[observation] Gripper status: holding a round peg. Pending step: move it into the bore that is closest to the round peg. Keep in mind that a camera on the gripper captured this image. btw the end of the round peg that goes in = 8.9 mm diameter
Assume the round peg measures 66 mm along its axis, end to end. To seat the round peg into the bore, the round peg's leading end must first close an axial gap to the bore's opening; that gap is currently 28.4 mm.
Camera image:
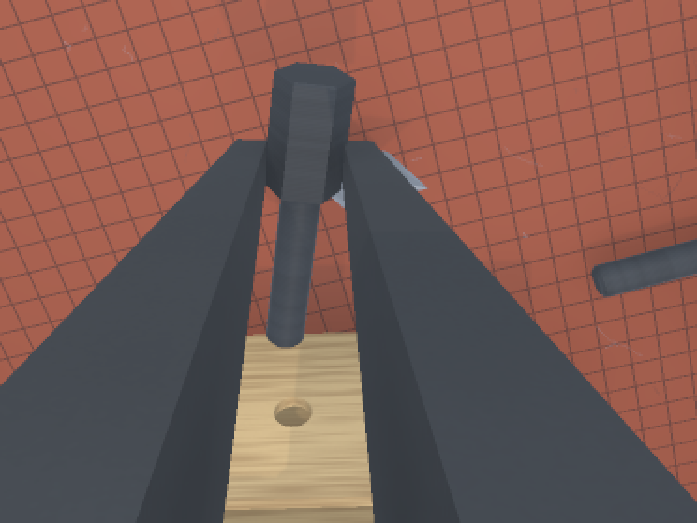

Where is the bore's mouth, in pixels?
(292, 411)
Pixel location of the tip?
(284, 338)
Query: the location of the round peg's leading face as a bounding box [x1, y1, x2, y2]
[270, 329, 297, 348]
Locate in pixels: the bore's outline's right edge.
(312, 410)
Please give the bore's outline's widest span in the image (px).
39 px
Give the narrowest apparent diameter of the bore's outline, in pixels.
29 px
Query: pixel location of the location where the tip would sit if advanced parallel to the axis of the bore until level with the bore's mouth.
(289, 434)
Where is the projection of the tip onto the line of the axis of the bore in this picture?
(288, 318)
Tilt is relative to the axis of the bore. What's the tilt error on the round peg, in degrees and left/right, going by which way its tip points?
8° left
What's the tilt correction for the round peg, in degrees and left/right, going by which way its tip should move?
8° right
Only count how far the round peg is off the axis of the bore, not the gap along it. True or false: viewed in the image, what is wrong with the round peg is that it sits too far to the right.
False
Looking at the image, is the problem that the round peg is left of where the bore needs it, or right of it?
It's left of it.
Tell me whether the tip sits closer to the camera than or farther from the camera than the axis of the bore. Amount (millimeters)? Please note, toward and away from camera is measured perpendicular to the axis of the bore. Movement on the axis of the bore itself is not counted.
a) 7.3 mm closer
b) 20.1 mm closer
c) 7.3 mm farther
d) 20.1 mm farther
a
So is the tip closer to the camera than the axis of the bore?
yes
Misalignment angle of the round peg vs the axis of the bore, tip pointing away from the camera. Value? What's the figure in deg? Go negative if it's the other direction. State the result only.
+1
